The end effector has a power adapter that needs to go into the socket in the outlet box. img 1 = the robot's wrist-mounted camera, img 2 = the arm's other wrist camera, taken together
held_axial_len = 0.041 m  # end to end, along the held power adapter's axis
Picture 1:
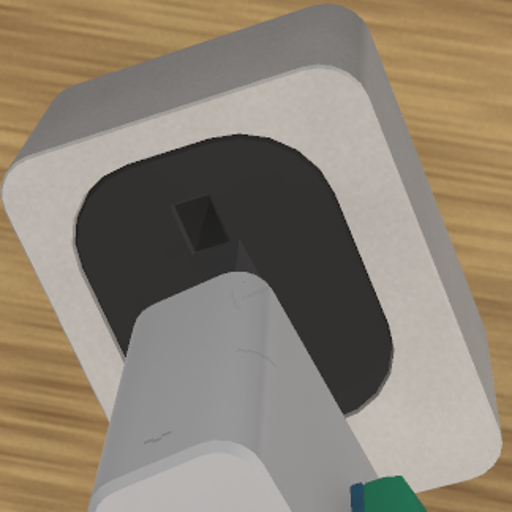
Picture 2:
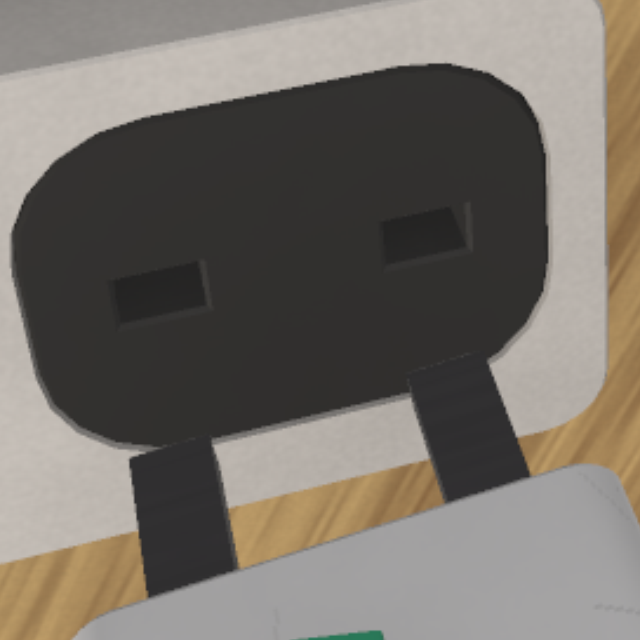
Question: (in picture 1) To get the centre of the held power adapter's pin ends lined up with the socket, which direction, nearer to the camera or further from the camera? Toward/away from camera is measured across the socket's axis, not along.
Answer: Further

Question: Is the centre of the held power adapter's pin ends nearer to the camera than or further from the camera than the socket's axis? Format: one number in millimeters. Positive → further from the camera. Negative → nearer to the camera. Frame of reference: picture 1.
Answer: -2.3

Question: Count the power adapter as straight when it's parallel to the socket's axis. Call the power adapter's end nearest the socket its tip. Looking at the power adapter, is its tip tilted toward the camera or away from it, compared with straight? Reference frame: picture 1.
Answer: away

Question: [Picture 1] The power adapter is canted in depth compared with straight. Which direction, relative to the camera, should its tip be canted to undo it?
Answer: Toward the camera

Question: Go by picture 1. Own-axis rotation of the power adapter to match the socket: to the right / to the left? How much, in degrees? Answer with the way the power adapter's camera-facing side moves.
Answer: 6° right

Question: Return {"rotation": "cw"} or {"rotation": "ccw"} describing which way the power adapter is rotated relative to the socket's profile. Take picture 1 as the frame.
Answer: {"rotation": "ccw"}

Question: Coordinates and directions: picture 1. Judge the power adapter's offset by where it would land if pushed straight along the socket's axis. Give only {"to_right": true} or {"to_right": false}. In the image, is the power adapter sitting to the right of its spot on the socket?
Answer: {"to_right": true}

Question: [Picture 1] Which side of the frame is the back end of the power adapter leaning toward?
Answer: Right

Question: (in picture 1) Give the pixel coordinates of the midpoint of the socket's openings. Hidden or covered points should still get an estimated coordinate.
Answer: (233, 297)

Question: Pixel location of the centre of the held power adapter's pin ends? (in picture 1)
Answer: (278, 338)

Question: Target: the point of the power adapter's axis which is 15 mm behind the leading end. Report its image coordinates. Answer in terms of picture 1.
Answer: (274, 427)

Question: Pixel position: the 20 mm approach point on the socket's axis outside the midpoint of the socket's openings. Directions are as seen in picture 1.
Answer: (210, 407)

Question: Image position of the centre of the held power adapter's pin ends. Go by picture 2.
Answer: (311, 415)

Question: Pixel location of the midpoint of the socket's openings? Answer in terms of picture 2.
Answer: (295, 266)

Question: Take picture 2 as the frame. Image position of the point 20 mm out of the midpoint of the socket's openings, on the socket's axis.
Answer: (348, 455)

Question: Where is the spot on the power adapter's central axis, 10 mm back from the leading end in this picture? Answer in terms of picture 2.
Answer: (339, 523)

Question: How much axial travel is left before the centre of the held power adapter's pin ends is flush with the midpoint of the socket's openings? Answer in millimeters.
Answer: 9.4 mm

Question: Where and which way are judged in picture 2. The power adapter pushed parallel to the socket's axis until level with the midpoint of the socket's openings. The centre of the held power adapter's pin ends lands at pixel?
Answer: (289, 330)

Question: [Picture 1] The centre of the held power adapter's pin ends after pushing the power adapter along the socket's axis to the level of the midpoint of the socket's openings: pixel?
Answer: (285, 291)

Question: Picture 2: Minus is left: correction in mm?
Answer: 1.9 mm
